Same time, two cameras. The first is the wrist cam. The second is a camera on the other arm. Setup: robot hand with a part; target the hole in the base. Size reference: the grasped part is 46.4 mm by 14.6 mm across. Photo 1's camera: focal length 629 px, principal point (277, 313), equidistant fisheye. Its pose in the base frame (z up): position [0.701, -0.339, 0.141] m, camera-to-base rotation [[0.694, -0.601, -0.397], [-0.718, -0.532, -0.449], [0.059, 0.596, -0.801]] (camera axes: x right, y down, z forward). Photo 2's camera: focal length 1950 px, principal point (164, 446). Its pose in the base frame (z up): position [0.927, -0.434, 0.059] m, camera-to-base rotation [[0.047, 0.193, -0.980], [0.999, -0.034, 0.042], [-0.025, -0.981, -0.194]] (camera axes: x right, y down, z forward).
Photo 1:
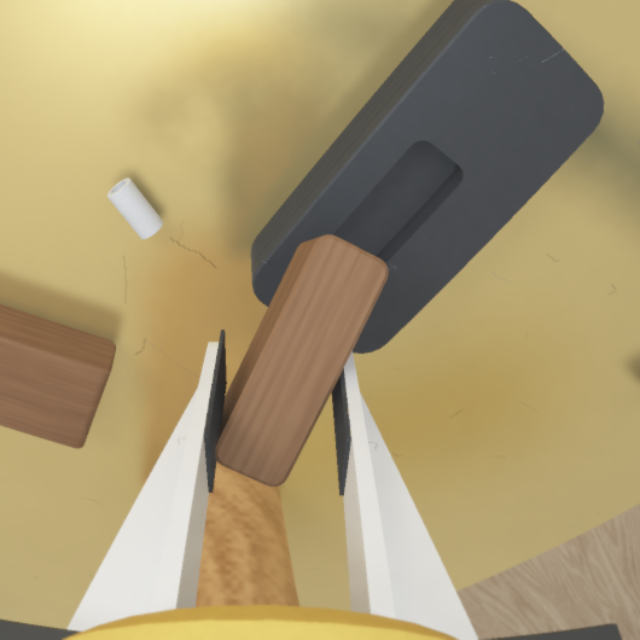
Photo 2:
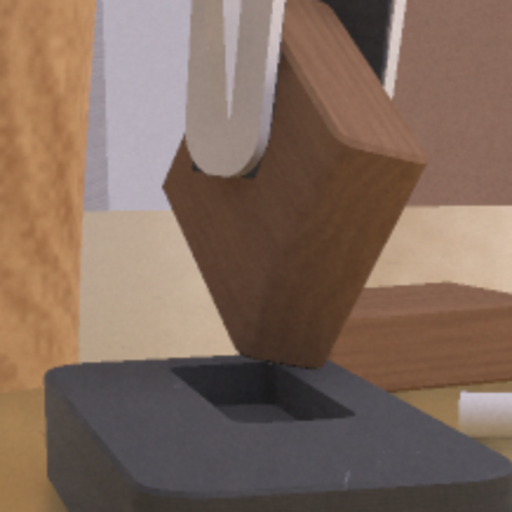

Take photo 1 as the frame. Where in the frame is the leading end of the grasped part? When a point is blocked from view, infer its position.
(286, 340)

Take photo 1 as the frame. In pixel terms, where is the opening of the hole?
(377, 229)

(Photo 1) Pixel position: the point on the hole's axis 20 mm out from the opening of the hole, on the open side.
(395, 277)

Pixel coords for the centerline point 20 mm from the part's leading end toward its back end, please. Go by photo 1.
(293, 352)

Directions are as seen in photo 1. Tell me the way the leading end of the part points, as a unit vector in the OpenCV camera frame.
[-0.06, -0.08, 1.00]

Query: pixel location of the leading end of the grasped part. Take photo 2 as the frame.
(237, 274)

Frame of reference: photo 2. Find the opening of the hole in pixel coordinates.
(255, 390)

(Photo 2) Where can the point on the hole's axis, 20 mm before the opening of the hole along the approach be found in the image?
(253, 240)

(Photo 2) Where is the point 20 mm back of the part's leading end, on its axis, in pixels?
(290, 160)

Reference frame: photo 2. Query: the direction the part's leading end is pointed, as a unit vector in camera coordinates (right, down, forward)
[-0.36, 0.77, 0.53]

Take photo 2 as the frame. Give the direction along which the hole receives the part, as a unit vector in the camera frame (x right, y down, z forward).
[0.03, 0.98, 0.19]

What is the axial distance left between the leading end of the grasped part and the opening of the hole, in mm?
12 mm

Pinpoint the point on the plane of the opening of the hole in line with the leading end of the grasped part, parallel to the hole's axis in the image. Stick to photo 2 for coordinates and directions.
(239, 355)

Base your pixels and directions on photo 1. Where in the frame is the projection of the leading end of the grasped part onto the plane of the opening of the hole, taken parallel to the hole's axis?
(283, 309)

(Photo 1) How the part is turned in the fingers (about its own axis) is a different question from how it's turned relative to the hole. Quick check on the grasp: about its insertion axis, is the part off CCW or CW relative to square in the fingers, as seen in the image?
CW

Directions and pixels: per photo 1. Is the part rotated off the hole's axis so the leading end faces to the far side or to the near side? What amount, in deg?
Far side, 31°

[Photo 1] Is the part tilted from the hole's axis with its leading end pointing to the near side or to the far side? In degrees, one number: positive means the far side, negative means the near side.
+31

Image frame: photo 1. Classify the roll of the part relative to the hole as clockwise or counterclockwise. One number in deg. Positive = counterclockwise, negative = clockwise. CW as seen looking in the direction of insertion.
+8

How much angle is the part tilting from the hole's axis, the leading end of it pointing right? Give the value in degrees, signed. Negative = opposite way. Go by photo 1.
-8

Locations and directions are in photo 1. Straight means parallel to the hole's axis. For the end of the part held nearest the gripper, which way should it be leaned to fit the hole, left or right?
left

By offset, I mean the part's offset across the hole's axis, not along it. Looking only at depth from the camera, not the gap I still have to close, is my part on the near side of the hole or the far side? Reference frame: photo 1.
It's on the far side.

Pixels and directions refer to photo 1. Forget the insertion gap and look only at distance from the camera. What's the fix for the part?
Move it toward the camera.

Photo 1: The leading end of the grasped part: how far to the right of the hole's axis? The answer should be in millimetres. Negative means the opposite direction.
-27

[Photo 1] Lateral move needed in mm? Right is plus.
27 mm

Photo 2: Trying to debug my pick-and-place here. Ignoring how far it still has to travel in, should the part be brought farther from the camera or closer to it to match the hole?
Closer
